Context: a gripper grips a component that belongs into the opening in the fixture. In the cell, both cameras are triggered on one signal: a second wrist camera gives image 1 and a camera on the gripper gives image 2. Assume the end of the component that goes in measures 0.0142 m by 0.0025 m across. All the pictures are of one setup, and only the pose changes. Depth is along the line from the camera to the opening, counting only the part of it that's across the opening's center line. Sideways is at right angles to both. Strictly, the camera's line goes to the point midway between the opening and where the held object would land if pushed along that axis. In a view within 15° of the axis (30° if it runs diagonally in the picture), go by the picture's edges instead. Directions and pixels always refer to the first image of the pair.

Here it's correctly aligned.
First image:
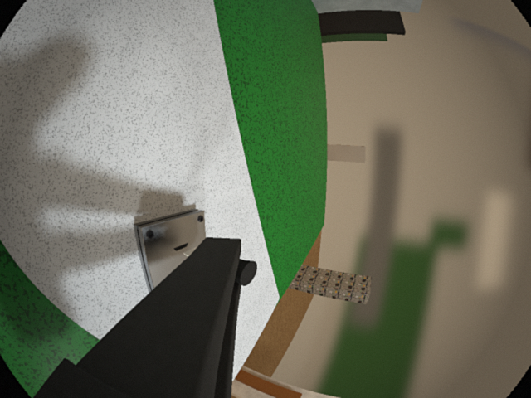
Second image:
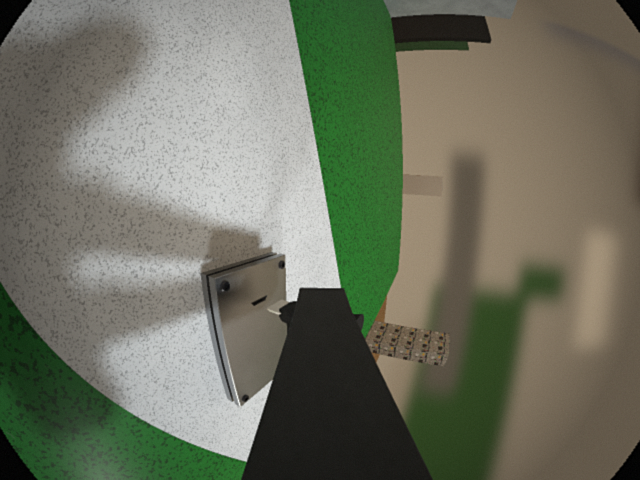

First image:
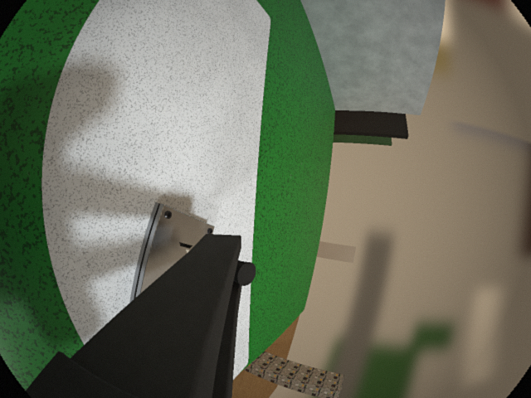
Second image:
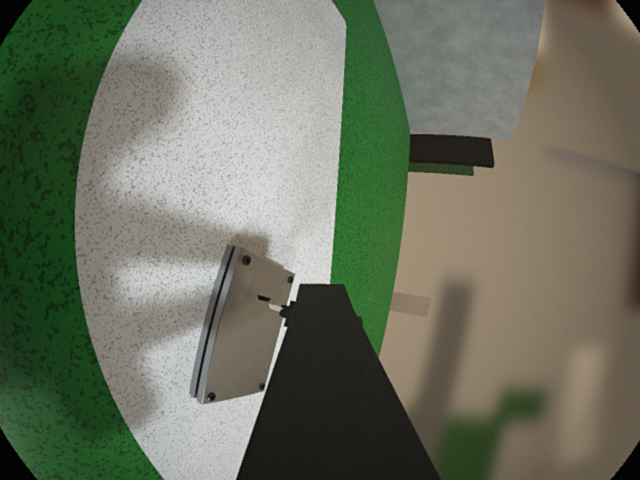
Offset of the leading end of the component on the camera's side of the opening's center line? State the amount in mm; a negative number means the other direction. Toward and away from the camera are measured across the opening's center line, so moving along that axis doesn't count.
+2
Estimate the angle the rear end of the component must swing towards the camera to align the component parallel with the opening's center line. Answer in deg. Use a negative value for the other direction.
-4
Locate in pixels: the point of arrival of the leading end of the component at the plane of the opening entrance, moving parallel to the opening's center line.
[182, 248]

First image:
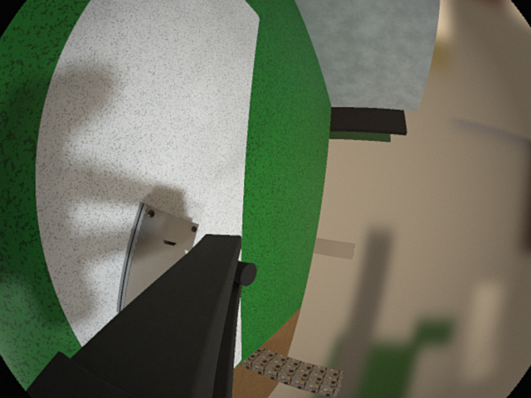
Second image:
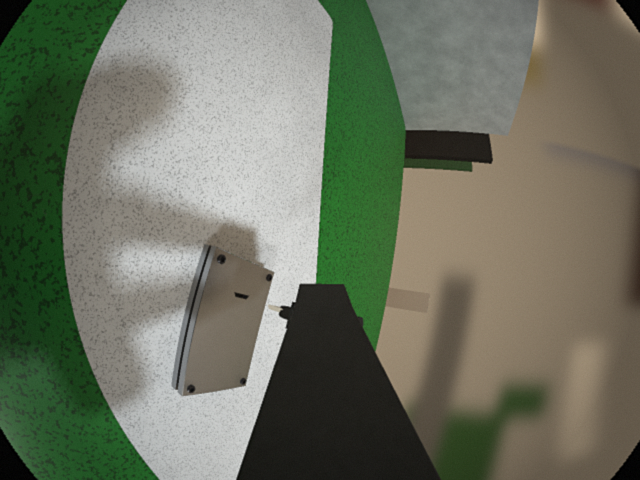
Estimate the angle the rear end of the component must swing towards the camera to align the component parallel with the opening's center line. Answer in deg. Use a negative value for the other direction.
0
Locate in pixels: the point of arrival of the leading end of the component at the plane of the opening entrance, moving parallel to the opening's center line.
[169, 243]

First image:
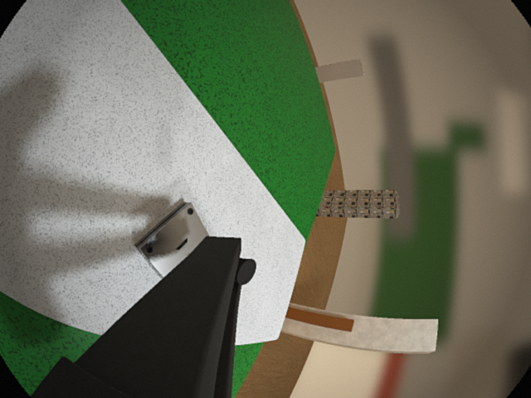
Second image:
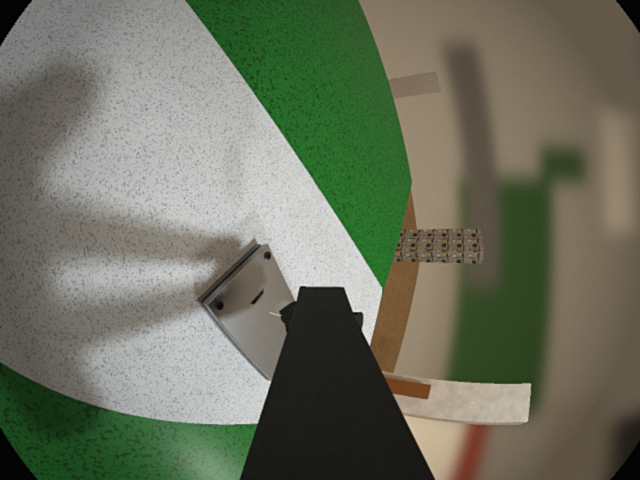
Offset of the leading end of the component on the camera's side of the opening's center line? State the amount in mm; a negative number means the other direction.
+3
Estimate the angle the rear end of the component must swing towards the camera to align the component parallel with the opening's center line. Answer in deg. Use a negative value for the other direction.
+2
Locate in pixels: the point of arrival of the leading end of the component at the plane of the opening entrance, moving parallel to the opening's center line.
[177, 247]
